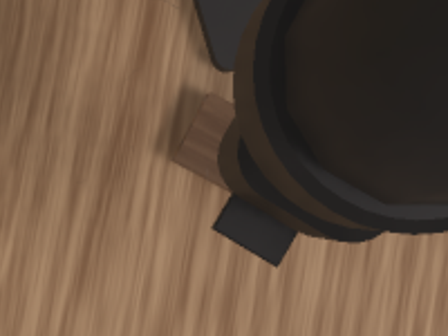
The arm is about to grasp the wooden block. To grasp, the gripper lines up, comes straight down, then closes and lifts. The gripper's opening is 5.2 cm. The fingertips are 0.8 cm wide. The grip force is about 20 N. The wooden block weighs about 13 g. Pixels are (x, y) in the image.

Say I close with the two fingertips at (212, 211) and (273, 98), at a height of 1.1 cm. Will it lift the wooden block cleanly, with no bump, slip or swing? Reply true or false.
true
